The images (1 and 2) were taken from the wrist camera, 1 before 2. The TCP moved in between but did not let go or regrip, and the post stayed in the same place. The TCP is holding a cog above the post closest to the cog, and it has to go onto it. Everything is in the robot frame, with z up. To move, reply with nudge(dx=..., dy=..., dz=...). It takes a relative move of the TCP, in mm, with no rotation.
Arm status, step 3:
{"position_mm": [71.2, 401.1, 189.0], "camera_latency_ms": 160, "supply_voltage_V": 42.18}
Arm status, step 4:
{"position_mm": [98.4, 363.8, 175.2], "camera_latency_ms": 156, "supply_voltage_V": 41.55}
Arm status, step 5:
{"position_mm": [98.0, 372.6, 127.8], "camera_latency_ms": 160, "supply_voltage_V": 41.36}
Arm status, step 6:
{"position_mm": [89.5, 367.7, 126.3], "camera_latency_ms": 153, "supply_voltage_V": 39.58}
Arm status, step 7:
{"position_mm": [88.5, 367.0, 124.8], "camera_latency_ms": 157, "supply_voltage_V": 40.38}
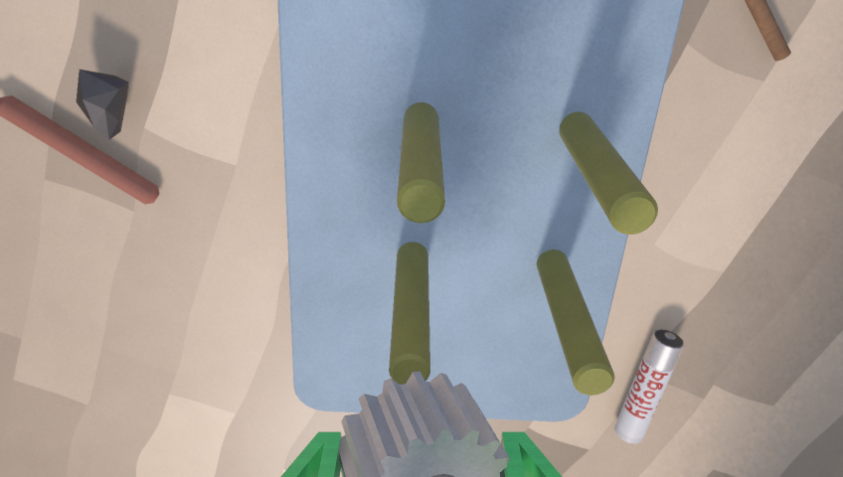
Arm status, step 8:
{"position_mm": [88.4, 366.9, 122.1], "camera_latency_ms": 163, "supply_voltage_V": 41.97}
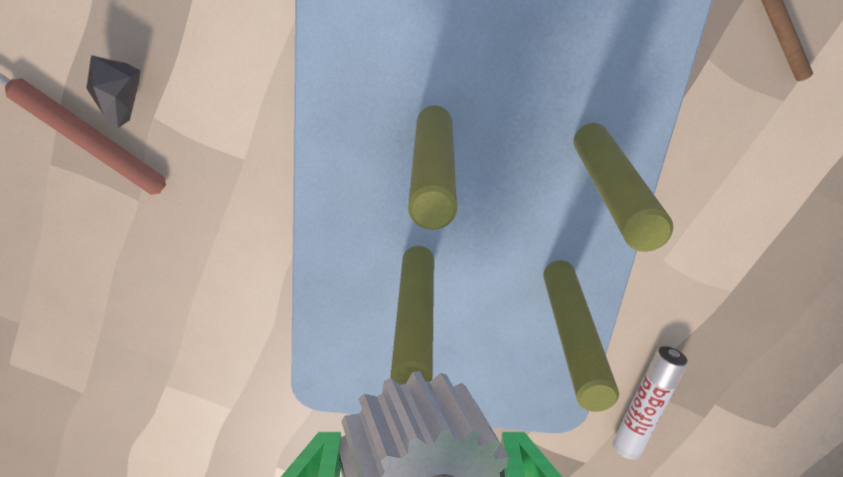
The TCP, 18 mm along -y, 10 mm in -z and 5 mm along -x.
nudge(dx=-5.0, dy=-18.0, dz=-10.0)
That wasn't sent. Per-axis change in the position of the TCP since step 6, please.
[-1.1, -0.8, -4.2]
